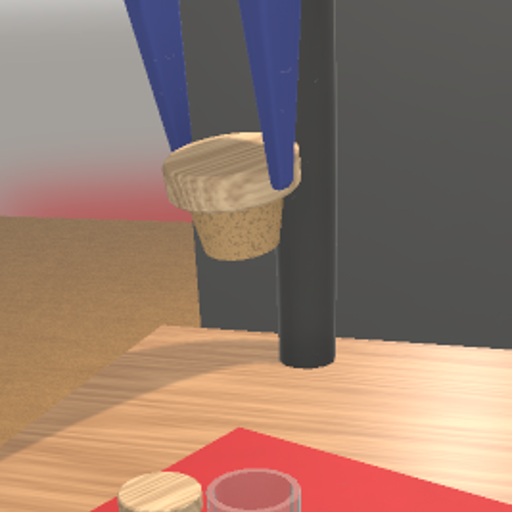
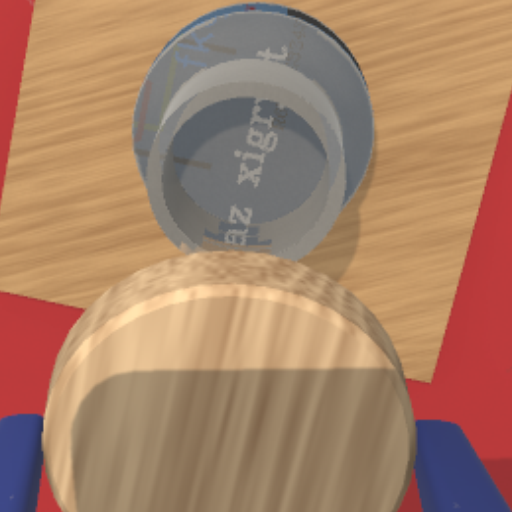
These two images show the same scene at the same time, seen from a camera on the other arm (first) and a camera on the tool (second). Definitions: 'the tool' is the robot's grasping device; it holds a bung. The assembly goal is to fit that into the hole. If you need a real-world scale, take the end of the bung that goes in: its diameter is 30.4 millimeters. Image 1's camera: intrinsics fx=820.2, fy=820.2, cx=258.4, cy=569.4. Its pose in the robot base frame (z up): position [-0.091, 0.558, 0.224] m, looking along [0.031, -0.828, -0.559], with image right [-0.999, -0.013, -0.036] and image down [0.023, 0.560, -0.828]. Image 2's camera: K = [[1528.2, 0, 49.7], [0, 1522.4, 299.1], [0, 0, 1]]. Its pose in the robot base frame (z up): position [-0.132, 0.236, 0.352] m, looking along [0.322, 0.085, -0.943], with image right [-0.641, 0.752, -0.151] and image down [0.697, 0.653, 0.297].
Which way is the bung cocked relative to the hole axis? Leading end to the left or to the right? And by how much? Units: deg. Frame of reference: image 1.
Right, 5 degrees
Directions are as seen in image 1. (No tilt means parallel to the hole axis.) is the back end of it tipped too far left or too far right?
left
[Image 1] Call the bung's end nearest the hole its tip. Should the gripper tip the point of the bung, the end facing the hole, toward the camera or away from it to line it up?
Toward the camera
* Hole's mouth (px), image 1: (253, 490)
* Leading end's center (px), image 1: (241, 244)
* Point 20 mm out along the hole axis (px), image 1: (251, 443)
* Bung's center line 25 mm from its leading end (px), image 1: (231, 164)
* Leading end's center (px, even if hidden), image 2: (223, 337)
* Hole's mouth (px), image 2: (245, 179)
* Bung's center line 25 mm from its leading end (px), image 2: (226, 439)
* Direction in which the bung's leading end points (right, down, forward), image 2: [0.08, -0.45, 0.89]
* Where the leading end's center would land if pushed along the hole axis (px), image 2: (244, 180)
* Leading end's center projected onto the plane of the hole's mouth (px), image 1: (253, 490)
